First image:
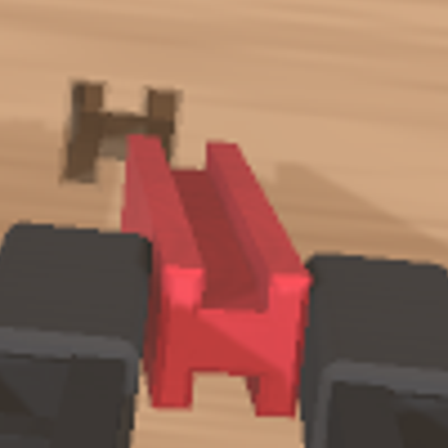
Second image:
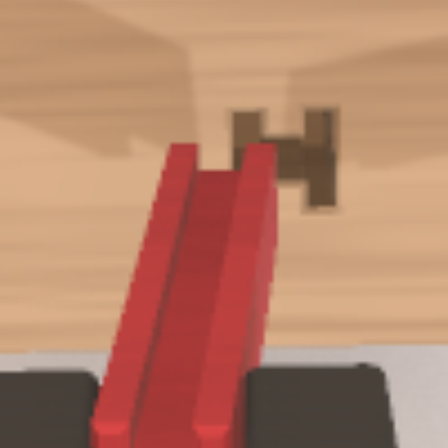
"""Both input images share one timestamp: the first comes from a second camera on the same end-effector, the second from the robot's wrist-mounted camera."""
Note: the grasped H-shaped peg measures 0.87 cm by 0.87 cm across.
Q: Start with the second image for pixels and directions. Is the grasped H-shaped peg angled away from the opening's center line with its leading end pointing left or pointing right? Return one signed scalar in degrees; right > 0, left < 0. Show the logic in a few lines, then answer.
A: Leading end at (224, 189)
30 mm back along its center line: (188, 366)
If it were straight, that would be at (225, 311)
The difference has a component of 40.9 px left
At about 14.48 px/mm, that's 40.9 / 14.48 = 2.8 mm
Its tail end leans asin(2.8 / 30) = 5° that way, so its leading end points right
So: +5
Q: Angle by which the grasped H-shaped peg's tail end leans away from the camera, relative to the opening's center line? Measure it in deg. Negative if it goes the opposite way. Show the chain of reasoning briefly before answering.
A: Leading end at (224, 189)
30 mm back along its center line: (188, 366)
If it were straight, that would be at (225, 311)
The difference has a component of 54.9 px away from the camera
At about 13.75 px/mm, that's 54.9 / 13.75 = 4.0 mm
Its tail end leans asin(4.0 / 30) = 8° that way, so its leading end points towards the camera
So: +8
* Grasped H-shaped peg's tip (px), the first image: (177, 190)
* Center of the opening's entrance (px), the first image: (120, 139)
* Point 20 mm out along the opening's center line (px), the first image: (105, 217)
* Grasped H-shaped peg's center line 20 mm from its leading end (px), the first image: (197, 246)
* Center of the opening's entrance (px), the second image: (284, 160)
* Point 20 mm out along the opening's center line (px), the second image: (292, 227)
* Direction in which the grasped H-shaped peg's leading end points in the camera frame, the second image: [0.11, -0.34, 0.93]
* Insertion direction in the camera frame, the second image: [0.02, -0.21, 0.98]
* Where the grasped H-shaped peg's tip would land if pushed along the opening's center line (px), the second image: (224, 156)
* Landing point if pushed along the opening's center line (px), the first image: (181, 150)
